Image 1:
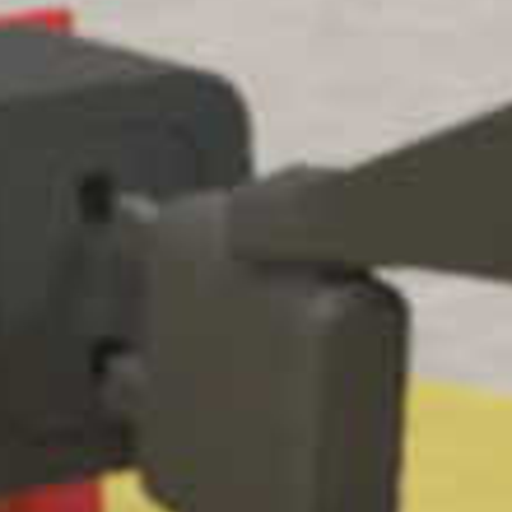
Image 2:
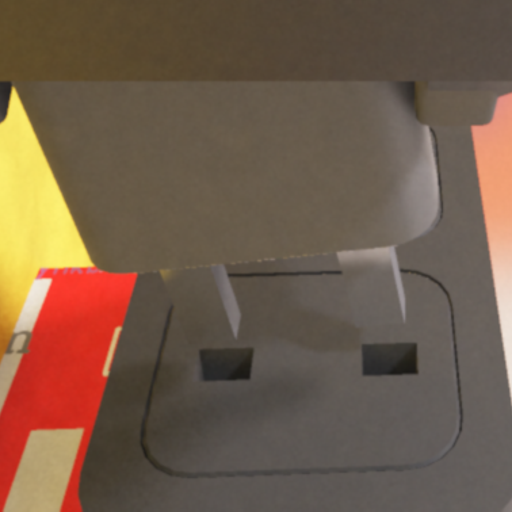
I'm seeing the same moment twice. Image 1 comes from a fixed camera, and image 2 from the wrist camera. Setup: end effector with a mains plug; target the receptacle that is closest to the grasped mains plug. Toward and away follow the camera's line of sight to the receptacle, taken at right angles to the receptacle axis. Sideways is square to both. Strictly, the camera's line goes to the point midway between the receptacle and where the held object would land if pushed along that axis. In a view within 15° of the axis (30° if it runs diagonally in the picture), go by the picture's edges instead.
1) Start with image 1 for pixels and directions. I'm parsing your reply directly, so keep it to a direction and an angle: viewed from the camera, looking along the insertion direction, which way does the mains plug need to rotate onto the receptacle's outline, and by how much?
counterclockwise 2°
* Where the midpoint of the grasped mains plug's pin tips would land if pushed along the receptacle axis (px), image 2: (301, 356)
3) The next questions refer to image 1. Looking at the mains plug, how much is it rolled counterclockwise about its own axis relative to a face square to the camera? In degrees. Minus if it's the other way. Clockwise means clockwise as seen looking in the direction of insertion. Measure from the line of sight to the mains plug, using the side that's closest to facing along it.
36
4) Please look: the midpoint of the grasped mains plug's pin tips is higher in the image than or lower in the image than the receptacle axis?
Lower
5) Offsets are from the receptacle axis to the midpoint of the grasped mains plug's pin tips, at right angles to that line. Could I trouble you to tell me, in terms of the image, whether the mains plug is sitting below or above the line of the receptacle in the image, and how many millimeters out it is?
Below, 1 mm
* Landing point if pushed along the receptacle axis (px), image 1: (97, 291)
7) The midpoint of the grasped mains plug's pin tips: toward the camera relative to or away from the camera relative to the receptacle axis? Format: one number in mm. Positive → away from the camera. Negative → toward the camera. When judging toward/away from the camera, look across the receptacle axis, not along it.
0
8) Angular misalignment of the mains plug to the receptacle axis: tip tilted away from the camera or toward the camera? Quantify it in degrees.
Toward, 3 degrees
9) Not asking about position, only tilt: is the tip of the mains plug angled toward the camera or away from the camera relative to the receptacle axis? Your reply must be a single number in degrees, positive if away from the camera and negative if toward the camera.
-3
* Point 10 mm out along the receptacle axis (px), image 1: (141, 297)
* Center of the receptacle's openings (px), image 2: (306, 361)
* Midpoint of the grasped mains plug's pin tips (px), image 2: (298, 323)
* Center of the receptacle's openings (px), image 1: (103, 283)
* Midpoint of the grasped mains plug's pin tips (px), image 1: (120, 299)
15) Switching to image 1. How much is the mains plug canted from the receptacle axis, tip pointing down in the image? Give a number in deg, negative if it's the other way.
-7
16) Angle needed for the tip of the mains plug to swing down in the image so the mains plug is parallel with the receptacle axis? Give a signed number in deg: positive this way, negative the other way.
7
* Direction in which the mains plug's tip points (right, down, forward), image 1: [-0.35, -0.22, 0.91]
